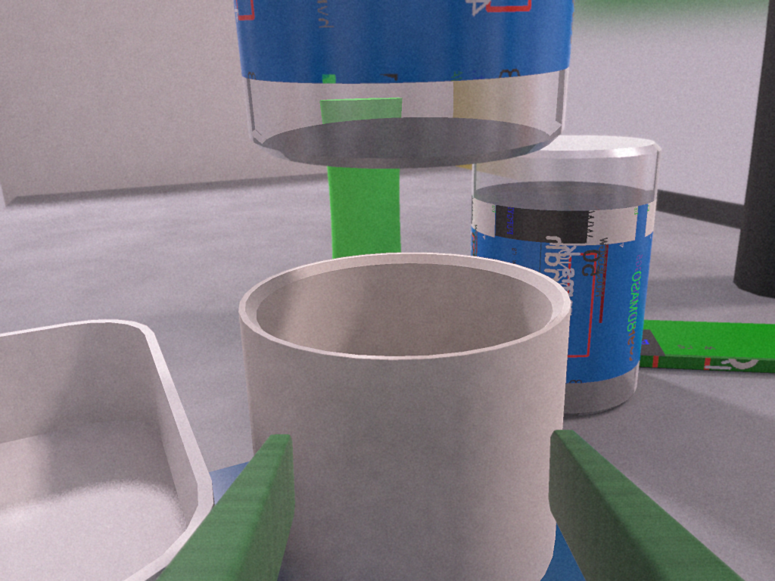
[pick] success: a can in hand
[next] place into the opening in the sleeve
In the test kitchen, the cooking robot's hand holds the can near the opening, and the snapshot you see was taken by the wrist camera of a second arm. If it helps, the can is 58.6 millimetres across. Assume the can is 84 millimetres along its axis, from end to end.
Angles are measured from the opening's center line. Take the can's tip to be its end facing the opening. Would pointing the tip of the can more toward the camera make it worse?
No
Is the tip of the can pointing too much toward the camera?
No
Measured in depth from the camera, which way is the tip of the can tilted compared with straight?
Away from the camera
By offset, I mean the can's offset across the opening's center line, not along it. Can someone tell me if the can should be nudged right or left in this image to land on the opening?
It should be nudged left.
